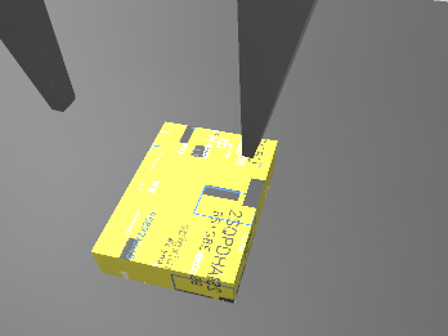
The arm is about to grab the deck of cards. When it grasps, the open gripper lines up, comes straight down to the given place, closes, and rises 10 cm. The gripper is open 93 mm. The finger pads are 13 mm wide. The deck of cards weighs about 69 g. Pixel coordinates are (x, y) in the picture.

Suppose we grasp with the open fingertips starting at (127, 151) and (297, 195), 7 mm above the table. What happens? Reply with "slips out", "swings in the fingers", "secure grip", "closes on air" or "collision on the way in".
secure grip
